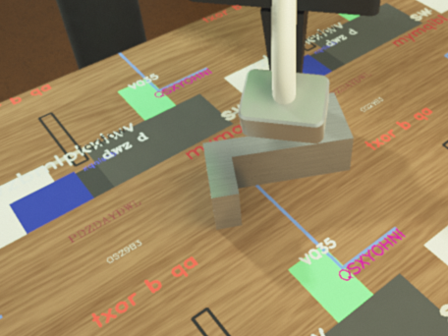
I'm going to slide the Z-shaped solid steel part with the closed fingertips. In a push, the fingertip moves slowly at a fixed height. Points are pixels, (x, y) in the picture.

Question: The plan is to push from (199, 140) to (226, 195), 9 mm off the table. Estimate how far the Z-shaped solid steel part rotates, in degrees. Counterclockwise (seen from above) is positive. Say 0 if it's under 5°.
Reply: 26
